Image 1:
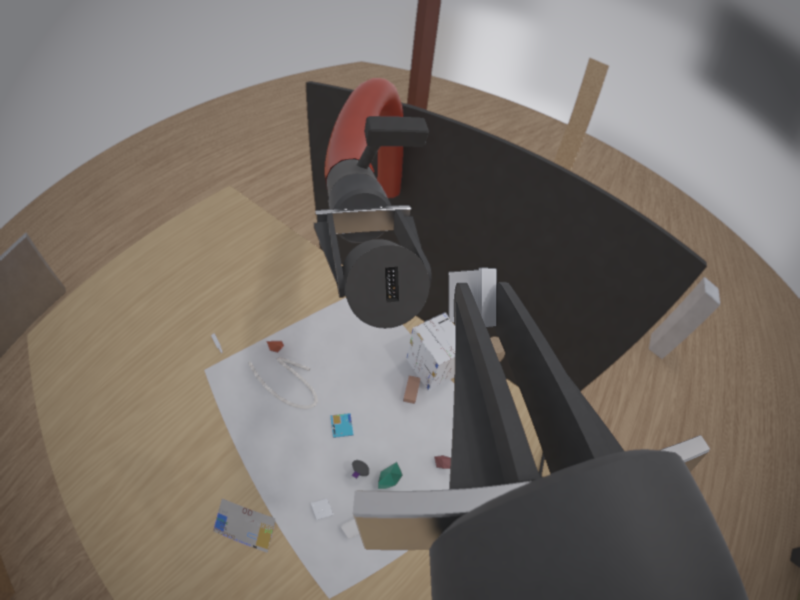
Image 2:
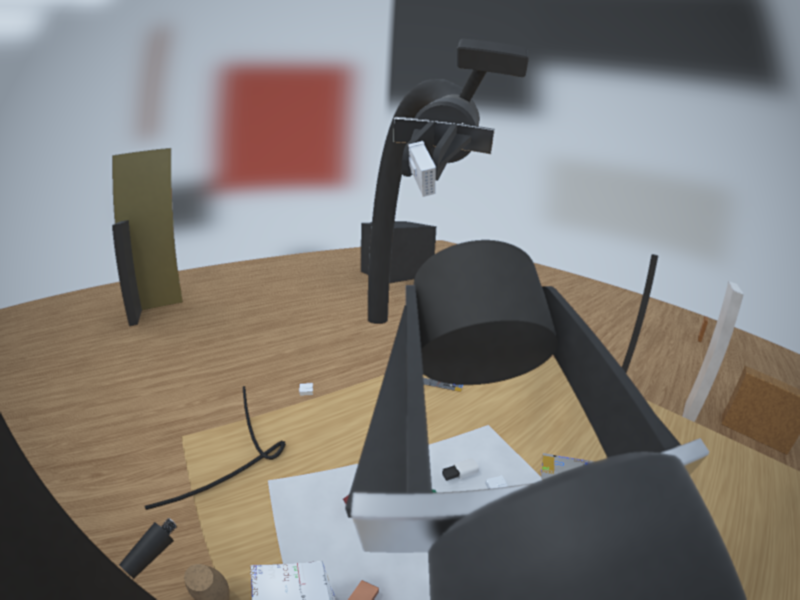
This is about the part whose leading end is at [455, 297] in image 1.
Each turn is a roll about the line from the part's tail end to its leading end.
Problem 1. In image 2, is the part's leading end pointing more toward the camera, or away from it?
toward
